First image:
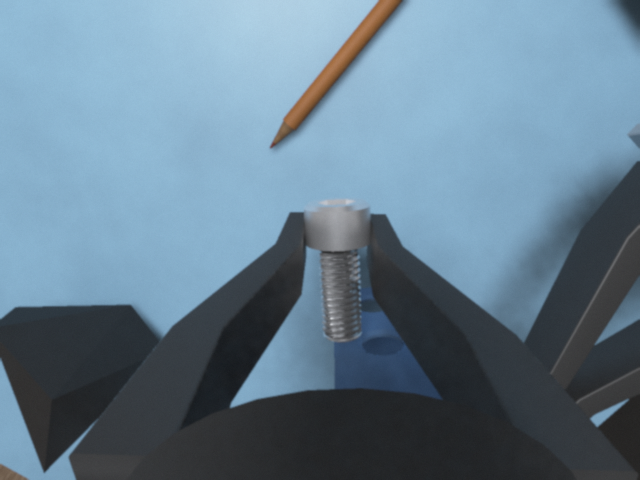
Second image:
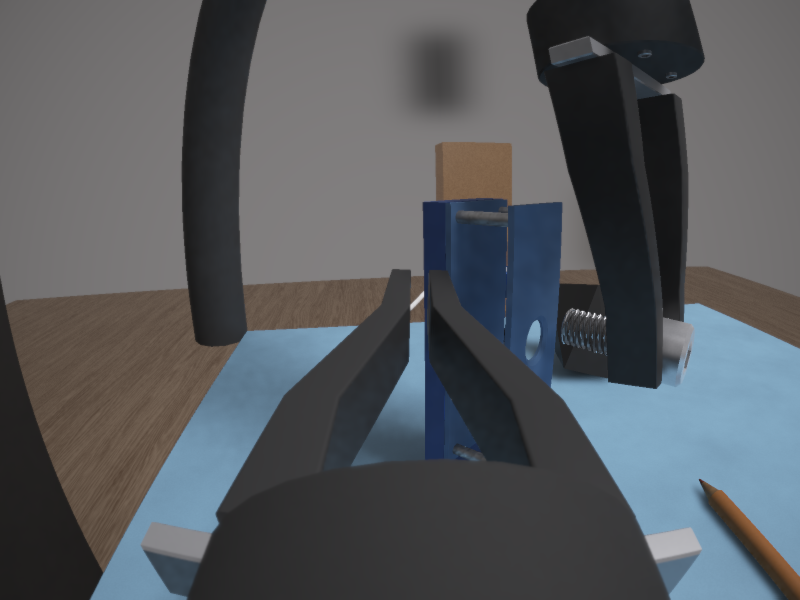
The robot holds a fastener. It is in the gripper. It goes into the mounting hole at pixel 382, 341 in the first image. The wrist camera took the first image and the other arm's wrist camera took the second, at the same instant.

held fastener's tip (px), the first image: [342, 333]

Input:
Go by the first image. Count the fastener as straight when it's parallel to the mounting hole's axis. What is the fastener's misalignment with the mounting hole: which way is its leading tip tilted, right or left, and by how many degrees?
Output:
Left, 2.3 degrees

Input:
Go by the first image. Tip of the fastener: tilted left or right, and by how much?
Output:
Left by 2.3°
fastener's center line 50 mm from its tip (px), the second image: [680, 354]
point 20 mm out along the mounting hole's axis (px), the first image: [379, 296]
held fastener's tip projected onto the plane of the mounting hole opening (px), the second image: [553, 323]
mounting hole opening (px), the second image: [537, 340]
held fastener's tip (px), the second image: [567, 326]
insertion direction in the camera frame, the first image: [0.10, 0.96, 0.27]
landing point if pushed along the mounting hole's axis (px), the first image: [343, 348]
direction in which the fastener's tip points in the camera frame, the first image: [0.05, 0.97, 0.24]
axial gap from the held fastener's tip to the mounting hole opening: 0.67 cm

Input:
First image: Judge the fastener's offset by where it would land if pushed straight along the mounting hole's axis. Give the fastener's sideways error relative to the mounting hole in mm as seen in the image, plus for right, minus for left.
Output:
-15.9 mm

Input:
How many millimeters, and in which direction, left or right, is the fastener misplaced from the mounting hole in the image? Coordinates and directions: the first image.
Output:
15.9 mm, left

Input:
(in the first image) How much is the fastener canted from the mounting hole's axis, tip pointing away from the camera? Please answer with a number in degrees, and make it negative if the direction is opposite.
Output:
-2.0
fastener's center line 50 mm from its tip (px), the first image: [336, 210]
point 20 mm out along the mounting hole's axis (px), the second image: [582, 351]

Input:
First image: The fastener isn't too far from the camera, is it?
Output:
No, it isn't.

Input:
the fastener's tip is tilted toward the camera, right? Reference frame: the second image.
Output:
no
